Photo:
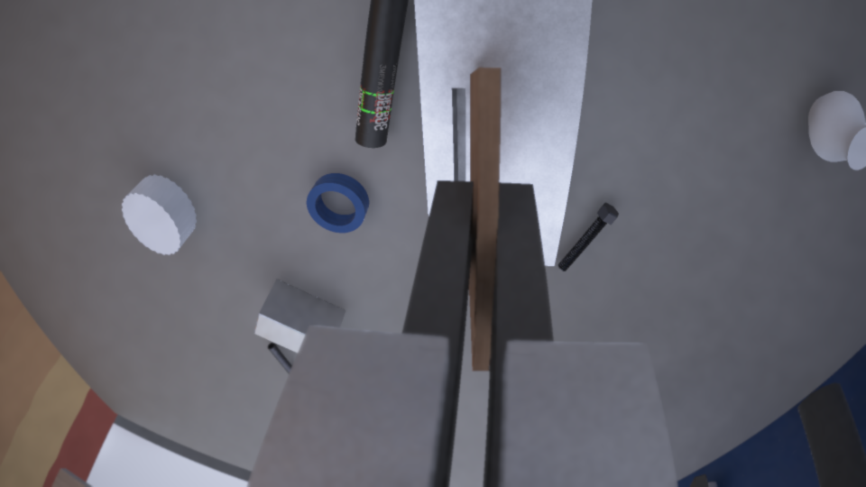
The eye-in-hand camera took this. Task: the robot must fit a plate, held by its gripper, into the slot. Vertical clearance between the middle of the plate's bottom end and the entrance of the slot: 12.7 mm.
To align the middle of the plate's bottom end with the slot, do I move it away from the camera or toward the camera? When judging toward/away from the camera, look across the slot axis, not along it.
Away
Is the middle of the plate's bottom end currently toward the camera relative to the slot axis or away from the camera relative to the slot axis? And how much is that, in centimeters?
Toward, 0.75 cm
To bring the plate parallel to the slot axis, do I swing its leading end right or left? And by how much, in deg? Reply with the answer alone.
Right, 3°
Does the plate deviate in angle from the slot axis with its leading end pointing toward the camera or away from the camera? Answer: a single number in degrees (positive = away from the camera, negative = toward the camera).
18
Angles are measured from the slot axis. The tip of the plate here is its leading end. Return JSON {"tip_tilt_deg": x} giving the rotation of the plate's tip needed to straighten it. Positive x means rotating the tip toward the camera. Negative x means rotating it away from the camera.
{"tip_tilt_deg": 18}
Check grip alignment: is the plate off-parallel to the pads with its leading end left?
Yes
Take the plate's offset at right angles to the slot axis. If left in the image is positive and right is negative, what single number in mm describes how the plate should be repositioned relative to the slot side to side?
+5.1 mm
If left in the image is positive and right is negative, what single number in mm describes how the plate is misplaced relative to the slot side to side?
-5.1 mm
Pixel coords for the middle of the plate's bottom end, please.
(476, 179)
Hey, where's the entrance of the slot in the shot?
(459, 177)
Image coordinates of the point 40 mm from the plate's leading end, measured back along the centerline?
(484, 225)
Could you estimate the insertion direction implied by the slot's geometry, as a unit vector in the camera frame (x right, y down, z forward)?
[0.12, -0.65, 0.75]
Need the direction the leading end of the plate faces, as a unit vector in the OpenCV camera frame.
[0.06, -0.38, 0.92]
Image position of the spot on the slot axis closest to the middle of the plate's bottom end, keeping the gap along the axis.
(457, 198)
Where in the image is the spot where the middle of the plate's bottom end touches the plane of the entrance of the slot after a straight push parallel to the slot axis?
(477, 159)
